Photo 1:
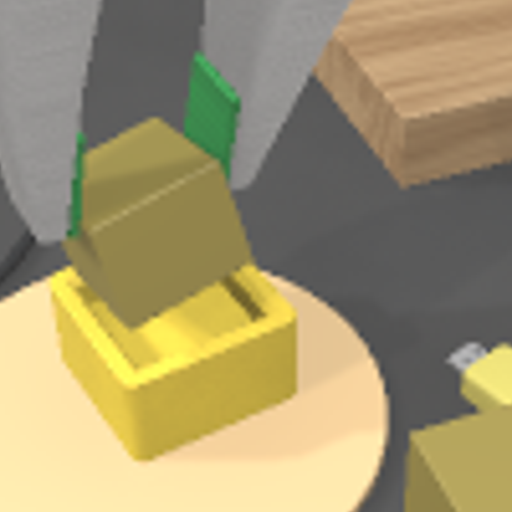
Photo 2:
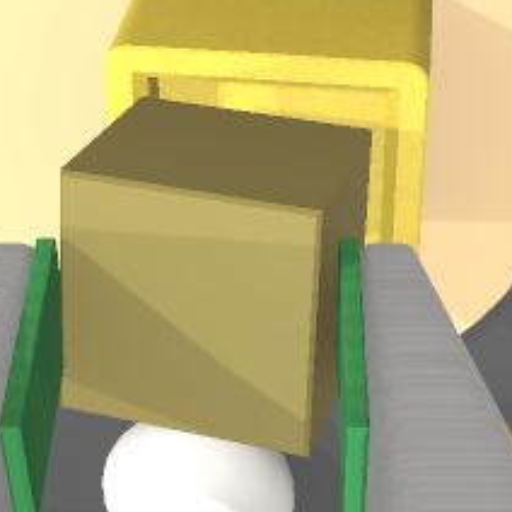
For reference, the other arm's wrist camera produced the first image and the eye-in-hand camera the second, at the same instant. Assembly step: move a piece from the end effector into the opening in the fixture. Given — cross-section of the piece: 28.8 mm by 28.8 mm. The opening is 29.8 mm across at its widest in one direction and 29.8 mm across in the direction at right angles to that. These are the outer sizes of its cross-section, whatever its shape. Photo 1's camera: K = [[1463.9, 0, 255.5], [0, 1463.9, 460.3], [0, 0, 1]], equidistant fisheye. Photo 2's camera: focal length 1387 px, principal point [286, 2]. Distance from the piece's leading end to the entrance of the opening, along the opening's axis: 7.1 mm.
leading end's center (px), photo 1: [162, 269]
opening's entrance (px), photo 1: [170, 295]
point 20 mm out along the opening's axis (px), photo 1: [163, 220]
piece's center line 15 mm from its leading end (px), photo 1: [139, 210]
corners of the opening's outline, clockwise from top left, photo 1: [75, 281], [198, 232], [267, 310], [138, 363]
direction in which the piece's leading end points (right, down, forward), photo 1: [0.27, 0.71, 0.65]
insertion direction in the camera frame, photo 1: [0.03, 0.67, 0.74]
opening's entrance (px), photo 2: [264, 191]
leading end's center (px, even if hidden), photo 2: [251, 220]
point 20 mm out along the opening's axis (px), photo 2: [243, 292]
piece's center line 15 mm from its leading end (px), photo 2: [212, 274]
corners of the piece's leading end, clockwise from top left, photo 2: [147, 99], [368, 131], [354, 341], [143, 302]
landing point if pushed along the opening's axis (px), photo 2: [258, 187]
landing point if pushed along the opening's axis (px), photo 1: [165, 294]
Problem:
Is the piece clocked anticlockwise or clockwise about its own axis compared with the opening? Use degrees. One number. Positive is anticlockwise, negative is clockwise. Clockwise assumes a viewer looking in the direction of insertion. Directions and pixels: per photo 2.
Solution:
0.0
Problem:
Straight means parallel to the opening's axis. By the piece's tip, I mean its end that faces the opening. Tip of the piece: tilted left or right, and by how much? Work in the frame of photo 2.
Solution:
Right by 11.4°
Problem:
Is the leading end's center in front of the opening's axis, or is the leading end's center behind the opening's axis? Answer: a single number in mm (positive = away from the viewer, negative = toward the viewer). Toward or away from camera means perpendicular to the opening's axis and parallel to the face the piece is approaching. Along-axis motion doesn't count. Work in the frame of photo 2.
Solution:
-0.5
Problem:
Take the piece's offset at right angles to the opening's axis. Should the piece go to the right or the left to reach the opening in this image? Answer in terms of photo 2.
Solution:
The right
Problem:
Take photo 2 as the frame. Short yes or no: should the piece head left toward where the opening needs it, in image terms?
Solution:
No
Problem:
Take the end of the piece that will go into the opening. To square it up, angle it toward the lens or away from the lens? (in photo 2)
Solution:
Toward the lens
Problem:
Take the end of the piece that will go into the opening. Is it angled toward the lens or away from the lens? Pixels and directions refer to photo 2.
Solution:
Away from the lens
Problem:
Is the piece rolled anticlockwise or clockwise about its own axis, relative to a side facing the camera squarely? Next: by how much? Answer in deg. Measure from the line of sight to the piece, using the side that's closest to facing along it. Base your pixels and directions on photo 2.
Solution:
29.9 deg anticlockwise
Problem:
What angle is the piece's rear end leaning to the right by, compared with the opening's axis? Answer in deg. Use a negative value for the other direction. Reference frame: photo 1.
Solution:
-13.4
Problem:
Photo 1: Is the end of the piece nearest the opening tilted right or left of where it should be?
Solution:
right
